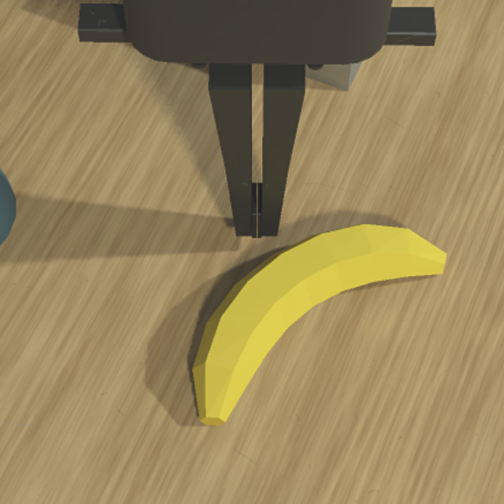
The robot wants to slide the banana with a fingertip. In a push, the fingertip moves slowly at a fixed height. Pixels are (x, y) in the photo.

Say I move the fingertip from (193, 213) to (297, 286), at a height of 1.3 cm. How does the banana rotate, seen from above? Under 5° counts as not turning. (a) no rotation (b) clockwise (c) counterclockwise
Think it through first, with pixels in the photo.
In the photo, it goes mostly right.
The center of mass is at (301, 293).
The push's line passes through the center of mass.
Pushing right, through the center of mass, slides it with almost no turn.
Answer: a
